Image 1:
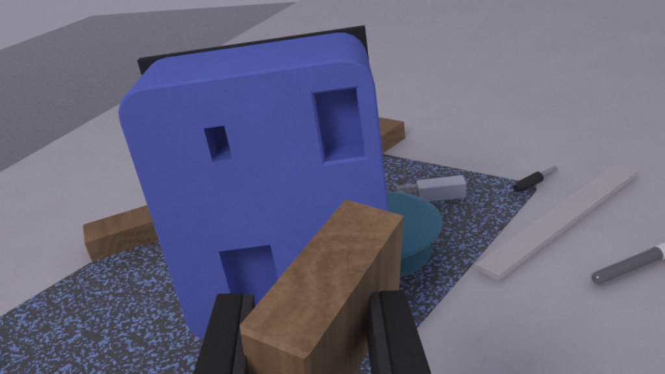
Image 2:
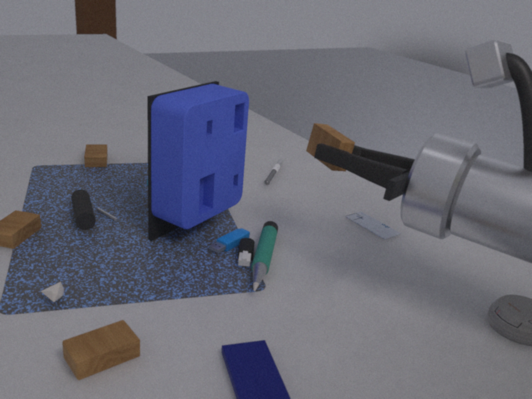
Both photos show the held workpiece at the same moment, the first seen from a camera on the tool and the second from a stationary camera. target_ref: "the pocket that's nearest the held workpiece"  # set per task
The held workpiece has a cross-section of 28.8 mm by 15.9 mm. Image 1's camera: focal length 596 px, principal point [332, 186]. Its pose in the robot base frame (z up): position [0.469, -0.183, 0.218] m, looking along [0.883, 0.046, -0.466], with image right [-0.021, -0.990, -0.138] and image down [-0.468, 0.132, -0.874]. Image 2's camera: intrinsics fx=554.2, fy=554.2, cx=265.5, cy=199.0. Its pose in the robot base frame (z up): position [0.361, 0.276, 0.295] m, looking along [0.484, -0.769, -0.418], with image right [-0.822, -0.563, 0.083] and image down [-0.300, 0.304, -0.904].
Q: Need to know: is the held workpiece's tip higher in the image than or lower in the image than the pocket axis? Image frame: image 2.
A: higher
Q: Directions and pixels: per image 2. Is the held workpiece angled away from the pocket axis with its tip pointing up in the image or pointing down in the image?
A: up
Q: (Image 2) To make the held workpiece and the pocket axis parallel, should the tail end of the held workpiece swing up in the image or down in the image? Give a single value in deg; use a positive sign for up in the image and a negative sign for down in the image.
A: 12
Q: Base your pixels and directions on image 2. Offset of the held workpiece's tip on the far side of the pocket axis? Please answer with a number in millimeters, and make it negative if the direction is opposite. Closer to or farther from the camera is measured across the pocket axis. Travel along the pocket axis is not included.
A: 6
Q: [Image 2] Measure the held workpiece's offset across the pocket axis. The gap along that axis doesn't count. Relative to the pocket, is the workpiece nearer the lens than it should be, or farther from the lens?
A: Farther
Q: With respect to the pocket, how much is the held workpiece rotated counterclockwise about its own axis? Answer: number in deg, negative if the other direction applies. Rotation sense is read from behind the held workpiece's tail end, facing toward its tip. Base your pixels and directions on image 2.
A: -8
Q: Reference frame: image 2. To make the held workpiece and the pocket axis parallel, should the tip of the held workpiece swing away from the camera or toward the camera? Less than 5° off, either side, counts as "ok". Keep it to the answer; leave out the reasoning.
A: toward
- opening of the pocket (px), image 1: [340, 127]
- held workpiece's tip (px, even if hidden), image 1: [374, 249]
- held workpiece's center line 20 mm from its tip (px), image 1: [340, 297]
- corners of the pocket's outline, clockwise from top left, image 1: [313, 94], [356, 88], [365, 157], [324, 162]
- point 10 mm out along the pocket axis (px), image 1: [341, 136]
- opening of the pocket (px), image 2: [239, 118]
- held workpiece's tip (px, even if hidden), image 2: [316, 137]
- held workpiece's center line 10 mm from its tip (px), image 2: [321, 141]
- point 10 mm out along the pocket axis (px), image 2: [247, 120]
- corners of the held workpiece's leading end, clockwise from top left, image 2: [314, 123], [325, 125], [318, 150], [306, 149]
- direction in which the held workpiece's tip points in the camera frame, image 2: [-0.44, -0.45, 0.78]
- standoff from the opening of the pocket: 88 mm
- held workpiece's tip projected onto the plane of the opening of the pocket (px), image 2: [243, 116]
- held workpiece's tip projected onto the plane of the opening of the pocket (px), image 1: [355, 124]
